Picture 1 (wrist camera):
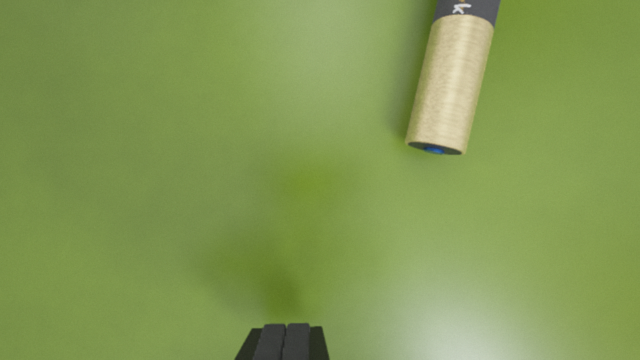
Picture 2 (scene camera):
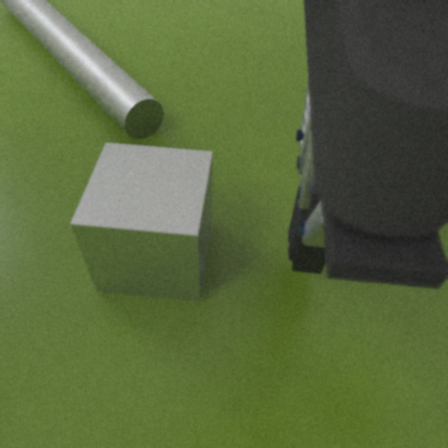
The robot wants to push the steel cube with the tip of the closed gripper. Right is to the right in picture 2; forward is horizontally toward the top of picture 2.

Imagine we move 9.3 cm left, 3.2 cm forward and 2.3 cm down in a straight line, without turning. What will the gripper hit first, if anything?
The steel cube
